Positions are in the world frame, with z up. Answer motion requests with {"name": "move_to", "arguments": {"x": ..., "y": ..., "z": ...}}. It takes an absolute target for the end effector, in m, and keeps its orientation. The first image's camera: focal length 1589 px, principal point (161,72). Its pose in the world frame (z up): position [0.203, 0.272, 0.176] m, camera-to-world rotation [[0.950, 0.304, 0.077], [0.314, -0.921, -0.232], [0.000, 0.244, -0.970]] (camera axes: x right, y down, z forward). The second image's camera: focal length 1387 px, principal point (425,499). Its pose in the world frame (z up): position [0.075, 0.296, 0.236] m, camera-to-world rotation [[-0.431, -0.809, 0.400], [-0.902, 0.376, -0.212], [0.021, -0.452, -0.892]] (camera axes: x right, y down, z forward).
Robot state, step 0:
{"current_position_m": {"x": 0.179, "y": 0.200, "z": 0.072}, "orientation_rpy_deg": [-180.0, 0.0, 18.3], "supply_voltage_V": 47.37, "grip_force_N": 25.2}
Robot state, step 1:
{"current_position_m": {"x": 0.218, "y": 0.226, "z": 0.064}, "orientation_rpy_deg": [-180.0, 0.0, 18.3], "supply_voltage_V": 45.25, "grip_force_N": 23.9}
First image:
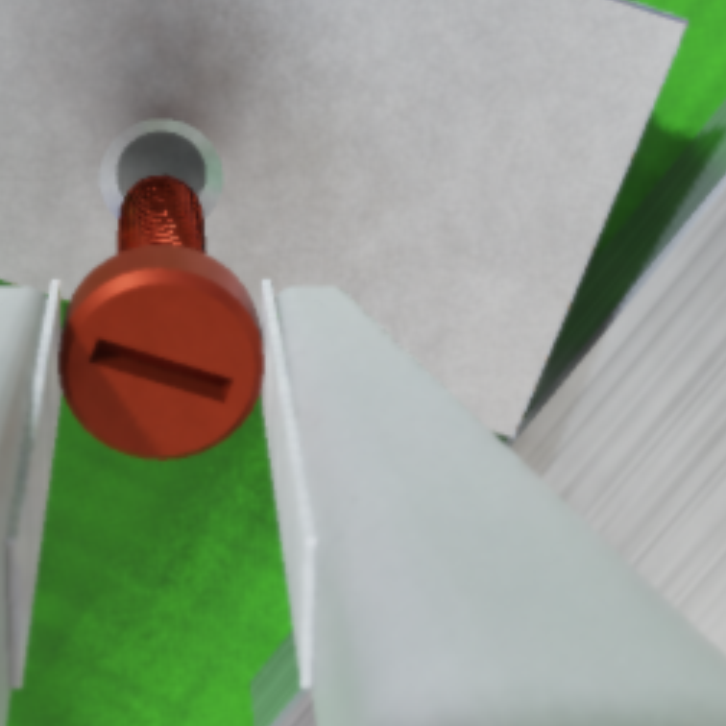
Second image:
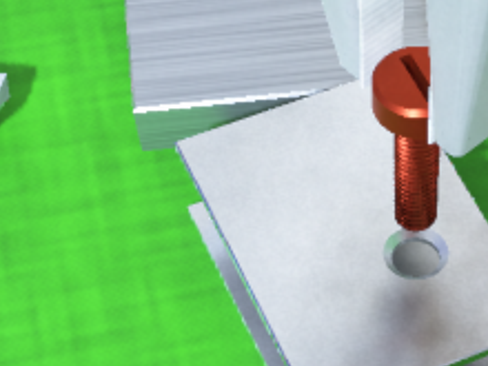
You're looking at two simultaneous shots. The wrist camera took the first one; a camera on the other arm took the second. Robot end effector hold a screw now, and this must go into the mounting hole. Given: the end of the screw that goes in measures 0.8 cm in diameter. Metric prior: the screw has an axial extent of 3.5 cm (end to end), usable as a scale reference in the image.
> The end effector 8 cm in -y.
{"name": "move_to", "arguments": {"x": 0.218, "y": 0.146, "z": 0.064}}

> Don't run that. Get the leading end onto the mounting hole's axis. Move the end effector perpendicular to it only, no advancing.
{"name": "move_to", "arguments": {"x": 0.218, "y": 0.226, "z": 0.064}}

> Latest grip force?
23.9 N

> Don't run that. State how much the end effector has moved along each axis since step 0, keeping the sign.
{"x": 0.039, "y": 0.026, "z": -0.008}
